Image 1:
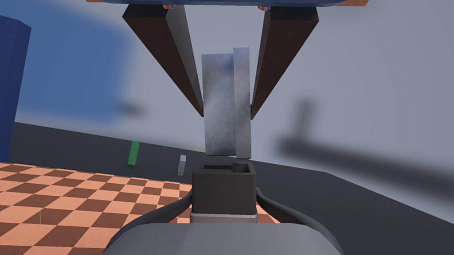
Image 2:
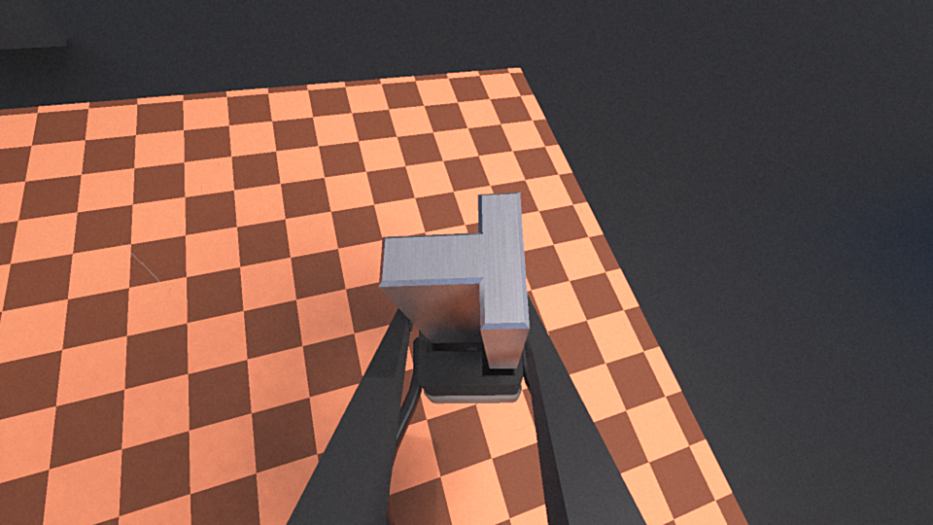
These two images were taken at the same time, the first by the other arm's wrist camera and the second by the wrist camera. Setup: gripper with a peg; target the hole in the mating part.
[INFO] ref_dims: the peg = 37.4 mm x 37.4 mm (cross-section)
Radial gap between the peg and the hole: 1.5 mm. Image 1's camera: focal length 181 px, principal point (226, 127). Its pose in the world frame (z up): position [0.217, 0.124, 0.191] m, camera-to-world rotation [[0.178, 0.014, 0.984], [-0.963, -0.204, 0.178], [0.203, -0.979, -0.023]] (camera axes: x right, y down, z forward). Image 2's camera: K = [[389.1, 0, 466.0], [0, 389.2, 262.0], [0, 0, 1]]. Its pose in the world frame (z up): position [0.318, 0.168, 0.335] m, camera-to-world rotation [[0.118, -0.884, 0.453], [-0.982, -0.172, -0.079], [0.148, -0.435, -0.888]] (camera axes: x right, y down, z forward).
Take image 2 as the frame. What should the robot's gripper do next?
Tilt the peg's back end 2 degrees right and 6 degrees farther from the camera, pivoting on its leading end. Move the peg 2.3 mm left and 1.2 mm farther from the camera. Then slide it straight in.
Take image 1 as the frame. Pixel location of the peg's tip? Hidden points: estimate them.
(228, 154)
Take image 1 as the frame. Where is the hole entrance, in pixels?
(225, 166)
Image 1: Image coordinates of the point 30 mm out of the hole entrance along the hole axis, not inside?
(225, 132)
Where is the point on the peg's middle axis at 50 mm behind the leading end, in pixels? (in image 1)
(226, 96)
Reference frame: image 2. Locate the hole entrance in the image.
(469, 332)
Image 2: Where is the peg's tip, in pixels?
(473, 327)
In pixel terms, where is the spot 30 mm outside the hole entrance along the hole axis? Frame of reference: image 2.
(465, 310)
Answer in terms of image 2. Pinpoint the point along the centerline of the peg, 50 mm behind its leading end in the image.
(463, 295)
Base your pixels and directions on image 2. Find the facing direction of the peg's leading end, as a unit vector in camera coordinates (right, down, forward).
[0.08, 0.37, 0.93]
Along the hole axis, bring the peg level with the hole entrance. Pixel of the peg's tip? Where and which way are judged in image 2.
(474, 334)
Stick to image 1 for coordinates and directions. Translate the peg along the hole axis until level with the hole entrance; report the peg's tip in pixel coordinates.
(228, 167)
